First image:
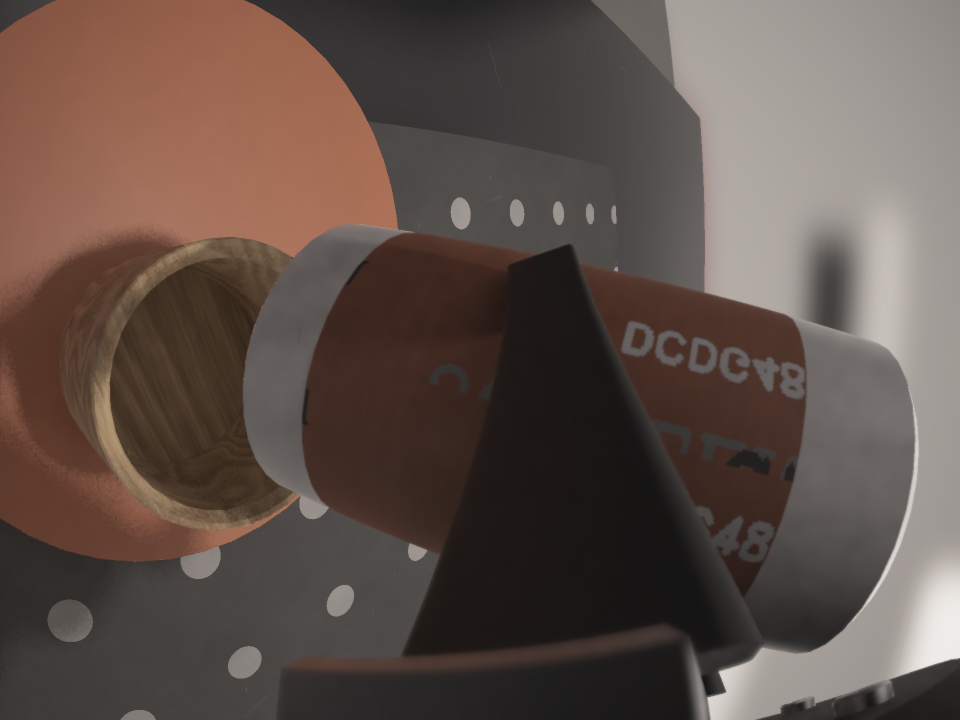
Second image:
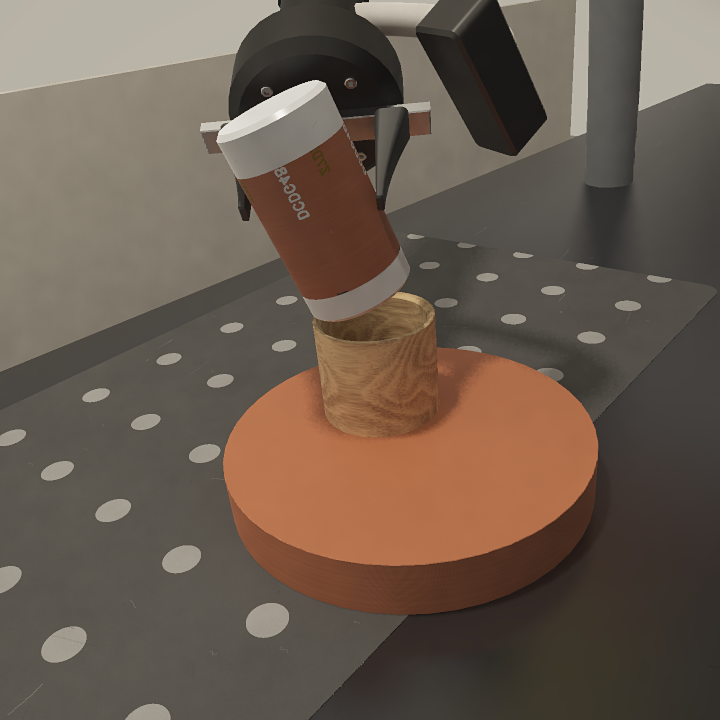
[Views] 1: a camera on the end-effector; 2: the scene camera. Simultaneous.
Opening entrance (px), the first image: (236, 389)
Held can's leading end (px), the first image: (331, 358)
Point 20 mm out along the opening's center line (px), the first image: (295, 408)
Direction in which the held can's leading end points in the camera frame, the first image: [-0.92, -0.24, 0.29]
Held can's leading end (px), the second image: (361, 292)
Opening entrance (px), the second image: (373, 315)
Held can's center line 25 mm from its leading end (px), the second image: (336, 241)
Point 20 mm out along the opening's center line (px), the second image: (369, 273)
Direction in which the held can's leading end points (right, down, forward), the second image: [0.42, 0.78, 0.47]
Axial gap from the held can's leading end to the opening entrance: 16.1 mm
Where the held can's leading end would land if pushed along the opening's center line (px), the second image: (365, 326)
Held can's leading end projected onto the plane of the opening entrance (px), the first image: (281, 349)

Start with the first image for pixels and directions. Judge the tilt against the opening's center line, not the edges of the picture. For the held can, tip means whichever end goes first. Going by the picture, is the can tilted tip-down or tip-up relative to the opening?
tip-up

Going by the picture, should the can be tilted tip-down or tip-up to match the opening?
tip-down

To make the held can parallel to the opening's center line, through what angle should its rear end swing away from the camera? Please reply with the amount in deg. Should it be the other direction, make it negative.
-19

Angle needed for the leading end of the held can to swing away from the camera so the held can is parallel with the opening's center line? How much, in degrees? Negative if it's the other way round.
19

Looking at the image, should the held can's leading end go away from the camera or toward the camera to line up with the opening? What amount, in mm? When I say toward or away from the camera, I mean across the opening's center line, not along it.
Toward, 7.9 mm

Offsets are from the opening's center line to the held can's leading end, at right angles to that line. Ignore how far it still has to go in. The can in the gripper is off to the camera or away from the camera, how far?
Away from the camera, 7.9 mm.
